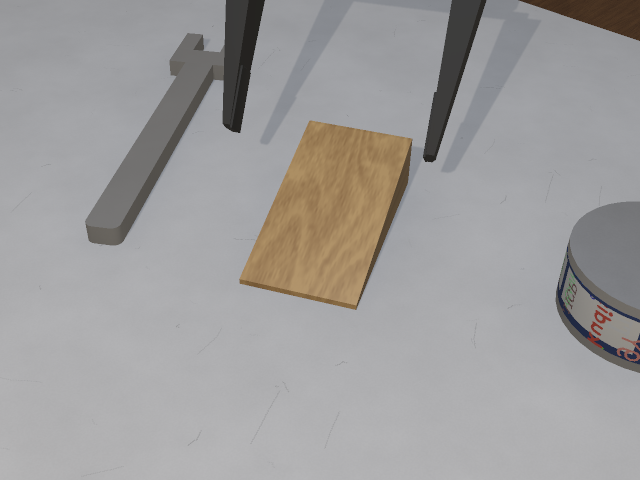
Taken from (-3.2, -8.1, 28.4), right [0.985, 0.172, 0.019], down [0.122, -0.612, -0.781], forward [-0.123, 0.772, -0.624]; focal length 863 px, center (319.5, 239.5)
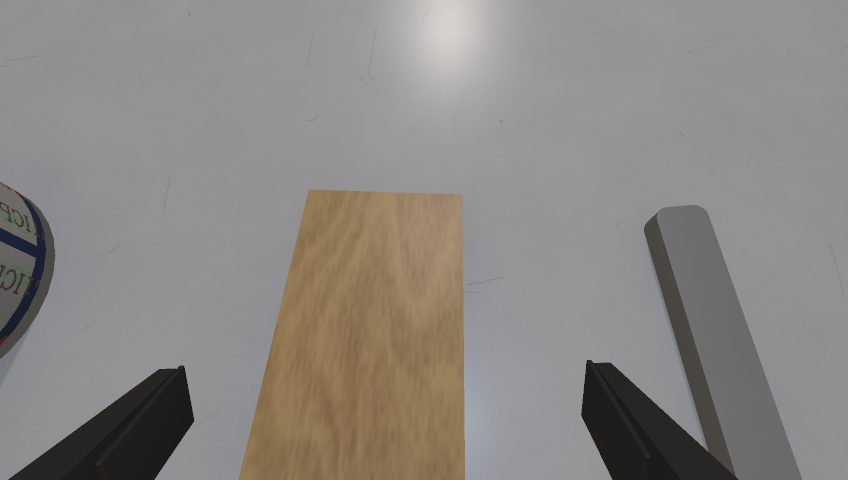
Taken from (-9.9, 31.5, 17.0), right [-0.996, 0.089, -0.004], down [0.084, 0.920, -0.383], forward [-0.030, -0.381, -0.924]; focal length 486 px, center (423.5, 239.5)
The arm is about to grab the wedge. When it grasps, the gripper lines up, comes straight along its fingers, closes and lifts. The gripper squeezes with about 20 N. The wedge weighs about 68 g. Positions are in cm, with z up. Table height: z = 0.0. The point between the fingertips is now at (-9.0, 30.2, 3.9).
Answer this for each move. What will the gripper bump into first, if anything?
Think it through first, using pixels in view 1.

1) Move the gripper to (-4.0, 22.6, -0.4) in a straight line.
Path of the gripper's tip: (328, 144) to (402, 314)
Height above the table: 3.9 cm to -0.4 cm
After 5.2 cm, a finger hits the wedge at (269, 211).
Answer: The wedge
